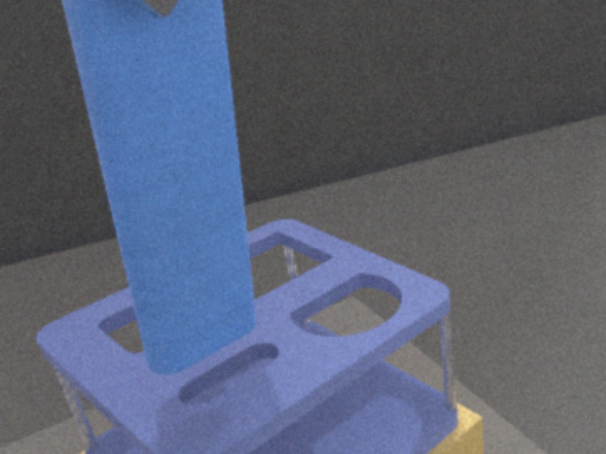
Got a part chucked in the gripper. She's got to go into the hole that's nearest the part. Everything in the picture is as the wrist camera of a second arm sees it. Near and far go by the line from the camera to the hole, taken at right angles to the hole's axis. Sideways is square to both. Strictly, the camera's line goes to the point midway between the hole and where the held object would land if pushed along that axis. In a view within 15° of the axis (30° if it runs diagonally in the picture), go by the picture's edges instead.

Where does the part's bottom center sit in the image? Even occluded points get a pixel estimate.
(204, 340)
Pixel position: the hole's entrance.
(230, 372)
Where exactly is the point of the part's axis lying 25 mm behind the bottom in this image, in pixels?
(195, 286)
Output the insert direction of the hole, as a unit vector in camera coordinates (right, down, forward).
[0.05, 0.88, 0.46]
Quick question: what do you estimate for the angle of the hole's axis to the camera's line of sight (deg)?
54
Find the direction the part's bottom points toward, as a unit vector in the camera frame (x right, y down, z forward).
[-0.08, 0.83, 0.55]
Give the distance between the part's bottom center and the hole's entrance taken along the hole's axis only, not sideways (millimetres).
19.1
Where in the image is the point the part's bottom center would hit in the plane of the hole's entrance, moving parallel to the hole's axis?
(215, 381)
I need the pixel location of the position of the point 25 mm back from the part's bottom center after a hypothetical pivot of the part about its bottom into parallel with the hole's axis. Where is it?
(187, 282)
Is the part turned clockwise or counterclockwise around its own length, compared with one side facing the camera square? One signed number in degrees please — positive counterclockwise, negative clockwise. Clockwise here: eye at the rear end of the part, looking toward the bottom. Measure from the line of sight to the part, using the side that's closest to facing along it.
27
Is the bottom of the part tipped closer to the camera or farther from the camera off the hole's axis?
Farther
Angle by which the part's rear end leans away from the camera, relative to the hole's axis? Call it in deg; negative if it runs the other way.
-9
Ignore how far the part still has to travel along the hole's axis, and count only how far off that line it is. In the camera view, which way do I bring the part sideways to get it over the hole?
To the right
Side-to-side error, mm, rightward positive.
-6.0 mm
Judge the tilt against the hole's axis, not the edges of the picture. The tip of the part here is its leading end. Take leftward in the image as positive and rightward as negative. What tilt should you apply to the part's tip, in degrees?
-4°
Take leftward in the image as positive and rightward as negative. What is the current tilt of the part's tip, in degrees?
4°
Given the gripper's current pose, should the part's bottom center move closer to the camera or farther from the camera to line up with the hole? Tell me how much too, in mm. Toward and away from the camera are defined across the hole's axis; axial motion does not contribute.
2.8 mm farther
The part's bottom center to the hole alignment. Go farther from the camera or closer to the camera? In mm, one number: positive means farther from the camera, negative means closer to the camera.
2.8
